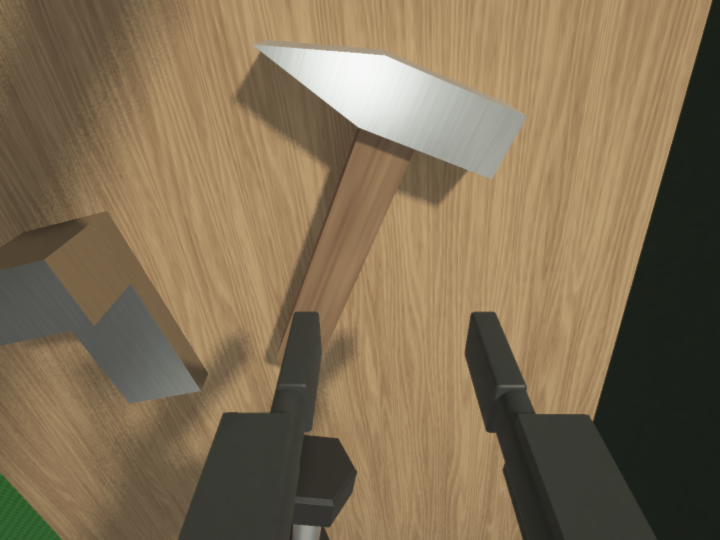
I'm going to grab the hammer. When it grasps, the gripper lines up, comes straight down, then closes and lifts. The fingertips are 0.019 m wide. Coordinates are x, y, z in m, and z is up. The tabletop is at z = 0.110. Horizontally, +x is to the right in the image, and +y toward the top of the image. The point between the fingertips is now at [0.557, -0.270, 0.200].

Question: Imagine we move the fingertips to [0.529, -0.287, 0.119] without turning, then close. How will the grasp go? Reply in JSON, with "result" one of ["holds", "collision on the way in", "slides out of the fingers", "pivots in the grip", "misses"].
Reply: {"result": "pivots in the grip"}

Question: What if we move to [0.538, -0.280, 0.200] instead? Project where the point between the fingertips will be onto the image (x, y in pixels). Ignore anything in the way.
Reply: [346, 352]

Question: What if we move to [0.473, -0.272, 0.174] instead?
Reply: [203, 295]

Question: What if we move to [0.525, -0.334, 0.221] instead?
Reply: [316, 478]

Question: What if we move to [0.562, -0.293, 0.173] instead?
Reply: [400, 333]
